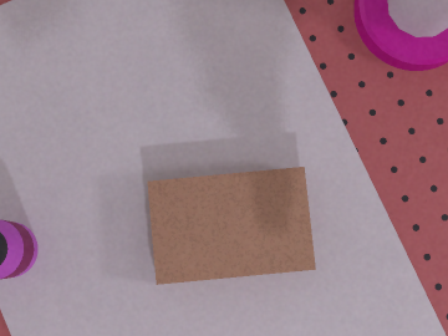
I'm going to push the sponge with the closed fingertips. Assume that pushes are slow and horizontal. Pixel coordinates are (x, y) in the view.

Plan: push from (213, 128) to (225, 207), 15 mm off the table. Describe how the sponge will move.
It slides along with almost no turn.
